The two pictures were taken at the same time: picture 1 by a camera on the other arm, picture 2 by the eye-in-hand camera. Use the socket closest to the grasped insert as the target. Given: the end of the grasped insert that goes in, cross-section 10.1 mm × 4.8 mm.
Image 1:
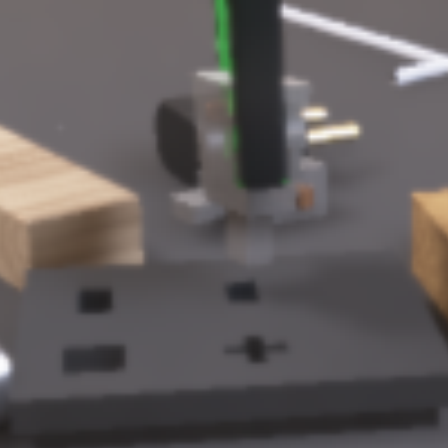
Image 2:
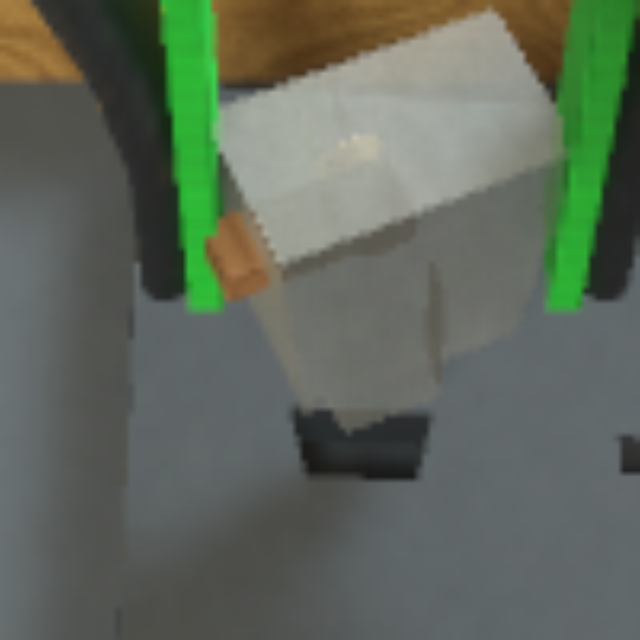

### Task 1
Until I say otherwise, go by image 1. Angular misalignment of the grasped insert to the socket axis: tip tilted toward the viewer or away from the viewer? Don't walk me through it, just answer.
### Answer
Toward

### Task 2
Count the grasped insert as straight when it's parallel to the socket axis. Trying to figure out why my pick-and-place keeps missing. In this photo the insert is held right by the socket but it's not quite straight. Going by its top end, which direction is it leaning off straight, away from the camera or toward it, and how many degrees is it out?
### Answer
Away from the camera, 5.6°

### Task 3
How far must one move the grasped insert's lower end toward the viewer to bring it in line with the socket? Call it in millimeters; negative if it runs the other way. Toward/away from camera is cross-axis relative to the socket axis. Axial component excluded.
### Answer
-0.6

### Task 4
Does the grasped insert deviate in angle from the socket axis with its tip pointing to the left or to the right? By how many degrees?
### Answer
Left, 2.0°

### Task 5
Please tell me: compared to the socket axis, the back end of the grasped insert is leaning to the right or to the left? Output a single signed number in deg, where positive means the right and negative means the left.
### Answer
+2.0

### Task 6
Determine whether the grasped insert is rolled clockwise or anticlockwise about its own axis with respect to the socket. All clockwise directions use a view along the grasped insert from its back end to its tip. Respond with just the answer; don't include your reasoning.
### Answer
Anticlockwise
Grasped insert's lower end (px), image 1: x=248, y=260
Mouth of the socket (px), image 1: x=241, y=292
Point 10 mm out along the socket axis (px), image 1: x=240, y=243
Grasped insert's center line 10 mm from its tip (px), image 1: x=248, y=209
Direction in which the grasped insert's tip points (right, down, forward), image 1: [-0.01, 0.98, 0.21]
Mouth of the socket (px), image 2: x=361, y=443
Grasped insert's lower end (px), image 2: x=379, y=391
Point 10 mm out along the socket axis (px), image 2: x=375, y=387
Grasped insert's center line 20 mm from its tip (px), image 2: x=385, y=254
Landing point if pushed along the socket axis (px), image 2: x=370, y=429
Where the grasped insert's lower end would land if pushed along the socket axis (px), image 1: x=248, y=293

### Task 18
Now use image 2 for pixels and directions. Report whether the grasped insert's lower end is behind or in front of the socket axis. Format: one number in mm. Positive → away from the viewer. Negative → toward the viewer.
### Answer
+1.4

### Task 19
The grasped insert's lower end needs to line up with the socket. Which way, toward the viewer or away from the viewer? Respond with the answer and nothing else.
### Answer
Toward
